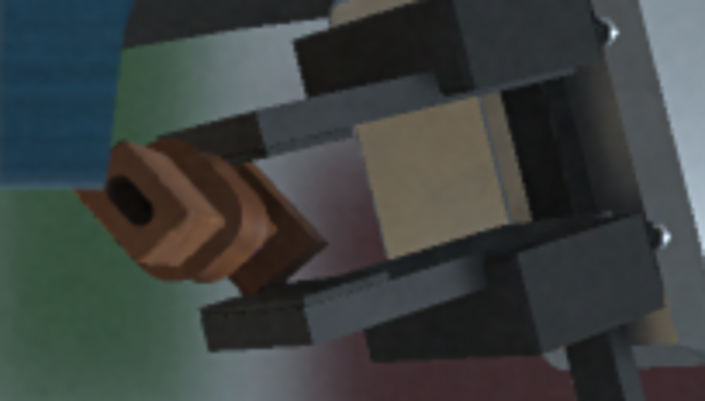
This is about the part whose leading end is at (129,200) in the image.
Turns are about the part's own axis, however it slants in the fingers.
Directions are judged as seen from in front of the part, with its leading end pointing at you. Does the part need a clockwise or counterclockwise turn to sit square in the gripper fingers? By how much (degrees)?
29° clockwise
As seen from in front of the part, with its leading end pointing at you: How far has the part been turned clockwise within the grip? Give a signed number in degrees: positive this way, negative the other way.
-29
